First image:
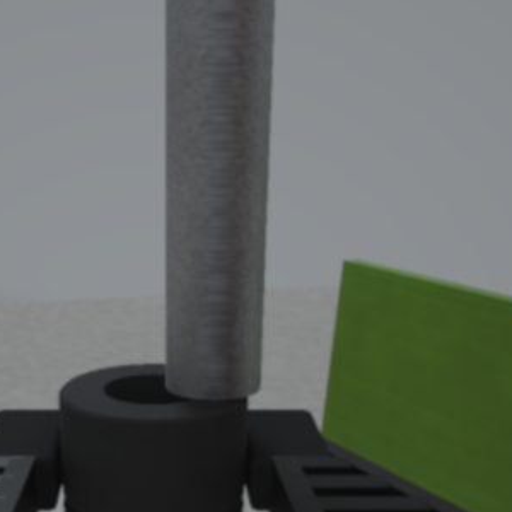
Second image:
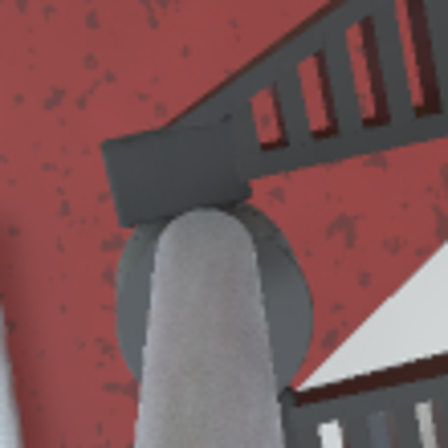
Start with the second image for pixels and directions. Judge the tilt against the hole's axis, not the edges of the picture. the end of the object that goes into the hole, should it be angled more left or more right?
left

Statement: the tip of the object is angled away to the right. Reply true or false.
true

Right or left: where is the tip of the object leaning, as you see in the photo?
right

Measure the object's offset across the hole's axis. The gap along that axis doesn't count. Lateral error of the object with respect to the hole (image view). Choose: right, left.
Left

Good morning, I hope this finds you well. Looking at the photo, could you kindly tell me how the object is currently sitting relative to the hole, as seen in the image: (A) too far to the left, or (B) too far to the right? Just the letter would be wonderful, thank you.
A

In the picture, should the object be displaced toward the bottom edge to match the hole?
Yes

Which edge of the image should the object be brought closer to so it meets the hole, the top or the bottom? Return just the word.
bottom
